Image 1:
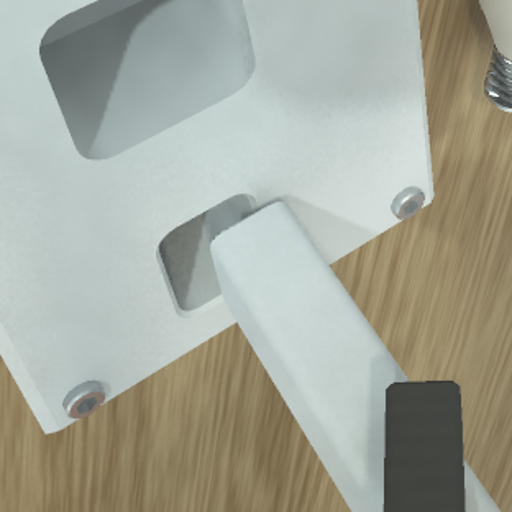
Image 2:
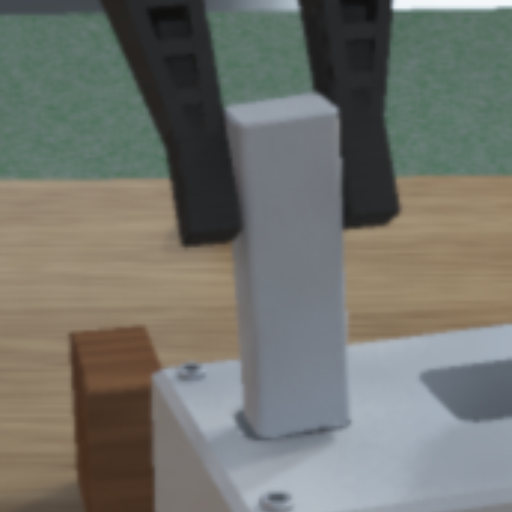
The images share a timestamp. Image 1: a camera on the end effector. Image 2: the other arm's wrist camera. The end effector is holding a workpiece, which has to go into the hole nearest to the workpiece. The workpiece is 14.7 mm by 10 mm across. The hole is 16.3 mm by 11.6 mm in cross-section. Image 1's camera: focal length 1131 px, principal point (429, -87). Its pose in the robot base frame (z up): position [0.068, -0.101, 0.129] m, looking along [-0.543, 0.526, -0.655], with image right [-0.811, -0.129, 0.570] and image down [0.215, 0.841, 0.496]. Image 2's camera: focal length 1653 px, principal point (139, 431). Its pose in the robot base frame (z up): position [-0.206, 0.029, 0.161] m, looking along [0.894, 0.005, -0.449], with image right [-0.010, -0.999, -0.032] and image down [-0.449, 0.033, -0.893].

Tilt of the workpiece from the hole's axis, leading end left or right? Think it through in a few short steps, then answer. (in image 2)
Leading end at (296, 418)
30 mm back along its center line: (286, 233)
If it were straight, that would be at (299, 232)
The difference has a component of 12.5 px left
At about 6.97 px/mm, that's 12.5 / 6.97 = 1.8 mm
Its back end leans asin(1.8 / 30) = 3° that way, so its leading end points right
So: right
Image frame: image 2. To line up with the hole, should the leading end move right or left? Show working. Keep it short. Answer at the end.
Leading end at (296, 418), hole at (289, 417)
Gap along the axis ≈ 1.7 mm
Pushed straight in, it lands at (296, 428)
Its miss has a component of 7.3 px right
Scale that way ≈ 6.53 px/mm
Offset = 7.3 / 6.53 = 1.1 mm
So: left
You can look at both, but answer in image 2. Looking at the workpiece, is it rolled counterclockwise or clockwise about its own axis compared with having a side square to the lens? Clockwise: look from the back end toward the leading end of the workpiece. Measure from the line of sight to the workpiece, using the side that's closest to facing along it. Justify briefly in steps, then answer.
Across its leading end, its midline runs from (253, 426) to (339, 410)
Square to the camera, that would run from (251, 421) to (342, 416)
So it's rolled about 16° counterclockwise
So: counterclockwise
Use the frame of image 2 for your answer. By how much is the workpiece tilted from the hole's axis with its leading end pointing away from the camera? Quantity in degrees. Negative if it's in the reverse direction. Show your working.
Leading end at (296, 418)
30 mm back along its center line: (286, 233)
If it were straight, that would be at (299, 232)
The difference has a component of 1.2 px towards the camera
At about 2.38 px/mm, that's 1.2 / 2.38 = 0.5 mm
Its back end leans asin(0.5 / 30) = 1° that way, so its leading end points away from the camera
So: 1
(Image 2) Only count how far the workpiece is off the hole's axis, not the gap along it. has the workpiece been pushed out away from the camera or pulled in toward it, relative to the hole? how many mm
pulled in toward the camera, 3.9 mm
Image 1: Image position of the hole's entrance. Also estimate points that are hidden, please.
(215, 257)
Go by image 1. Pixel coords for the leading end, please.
(252, 250)
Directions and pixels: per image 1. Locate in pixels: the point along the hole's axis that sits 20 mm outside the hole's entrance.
(299, 386)
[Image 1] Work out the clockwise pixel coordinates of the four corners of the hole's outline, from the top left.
(156, 242), (248, 190), (268, 270), (184, 321)
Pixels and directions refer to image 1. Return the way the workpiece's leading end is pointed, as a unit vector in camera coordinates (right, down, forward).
[-0.57, -0.54, 0.62]
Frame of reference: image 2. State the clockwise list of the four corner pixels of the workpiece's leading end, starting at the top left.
(245, 414), (330, 398), (349, 423), (262, 439)
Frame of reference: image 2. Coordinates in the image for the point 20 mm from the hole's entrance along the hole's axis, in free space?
(290, 297)
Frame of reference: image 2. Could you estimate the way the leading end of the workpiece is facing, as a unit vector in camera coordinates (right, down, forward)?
[0.09, 0.88, 0.46]
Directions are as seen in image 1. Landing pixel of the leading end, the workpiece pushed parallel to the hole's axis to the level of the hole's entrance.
(246, 240)
